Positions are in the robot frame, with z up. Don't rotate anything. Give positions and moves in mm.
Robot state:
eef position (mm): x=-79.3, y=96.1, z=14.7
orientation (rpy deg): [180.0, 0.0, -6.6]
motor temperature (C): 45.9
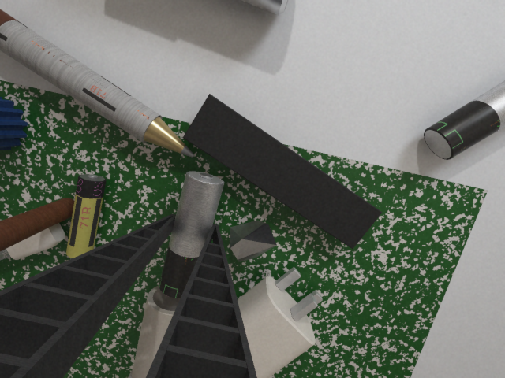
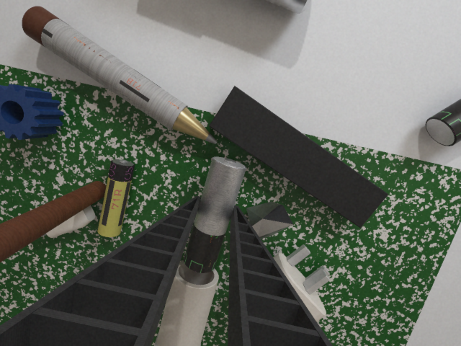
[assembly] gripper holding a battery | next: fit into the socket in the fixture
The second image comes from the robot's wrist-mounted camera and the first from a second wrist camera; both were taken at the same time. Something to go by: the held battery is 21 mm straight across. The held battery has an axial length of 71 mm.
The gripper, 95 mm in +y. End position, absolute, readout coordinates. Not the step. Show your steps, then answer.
Now at x=-79.3, y=96.1, z=14.7
Move by x=0.0, y=95.0, z=0.0
x: -79.3 + 0.0 = -79.3
y: 96.1 + 95.0 = 191.1
z: 14.7 + 0.0 = 14.7
Answer: x=-79.3, y=191.1, z=14.7

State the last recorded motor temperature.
45.9 C
